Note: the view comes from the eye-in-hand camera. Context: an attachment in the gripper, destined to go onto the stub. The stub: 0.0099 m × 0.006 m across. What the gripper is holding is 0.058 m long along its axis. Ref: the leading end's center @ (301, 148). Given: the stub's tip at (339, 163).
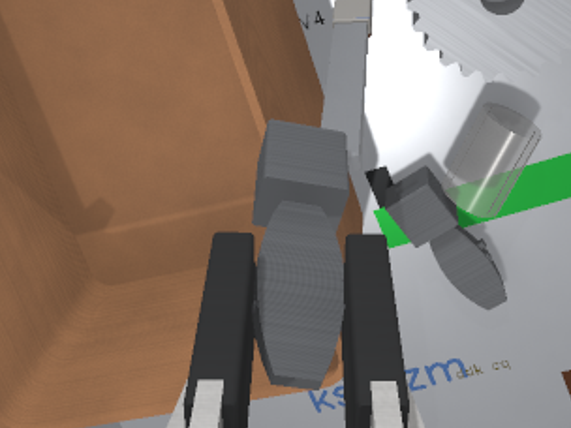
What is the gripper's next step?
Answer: Swing the attachment's tail end 5° left, pivoting on its leading end. Roll it 20° counterclockwise, as seen from its tail end. Move the attachment 9.3 mm right and 4.4 mm to the far side. Then push it straight on.

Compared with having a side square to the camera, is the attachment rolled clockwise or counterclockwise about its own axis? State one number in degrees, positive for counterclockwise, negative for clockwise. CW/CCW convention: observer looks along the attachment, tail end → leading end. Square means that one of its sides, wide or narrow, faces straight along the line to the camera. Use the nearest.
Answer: -11

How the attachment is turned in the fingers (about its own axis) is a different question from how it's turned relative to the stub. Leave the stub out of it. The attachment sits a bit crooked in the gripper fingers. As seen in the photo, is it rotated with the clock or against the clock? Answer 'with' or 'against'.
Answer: with

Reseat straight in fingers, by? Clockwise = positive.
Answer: -12°

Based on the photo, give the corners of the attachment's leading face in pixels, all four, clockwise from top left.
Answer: (268, 117), (347, 131), (332, 177), (256, 164)

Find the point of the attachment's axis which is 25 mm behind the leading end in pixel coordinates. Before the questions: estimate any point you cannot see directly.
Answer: (299, 230)

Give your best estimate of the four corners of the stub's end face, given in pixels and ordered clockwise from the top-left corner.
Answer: (317, 155), (358, 154), (360, 172), (320, 173)

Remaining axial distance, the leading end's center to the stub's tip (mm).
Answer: 1.2 mm

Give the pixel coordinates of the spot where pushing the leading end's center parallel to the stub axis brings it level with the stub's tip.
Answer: (301, 145)

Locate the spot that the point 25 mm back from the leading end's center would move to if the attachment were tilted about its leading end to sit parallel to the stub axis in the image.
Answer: (287, 231)
